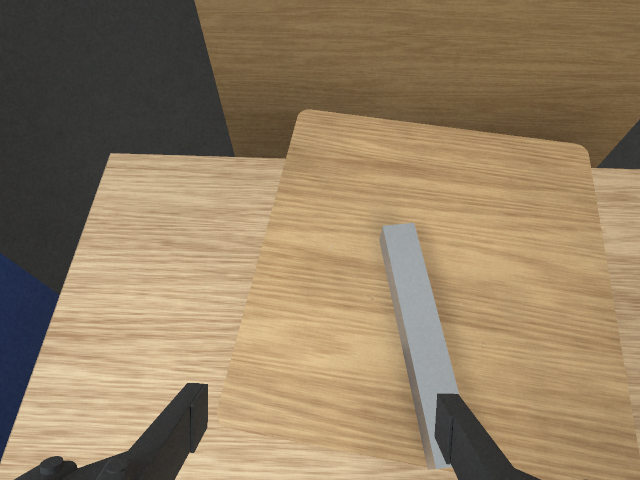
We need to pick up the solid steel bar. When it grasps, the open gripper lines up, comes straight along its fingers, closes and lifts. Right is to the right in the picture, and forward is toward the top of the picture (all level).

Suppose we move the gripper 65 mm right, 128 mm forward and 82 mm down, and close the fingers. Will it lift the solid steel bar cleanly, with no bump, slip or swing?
No.
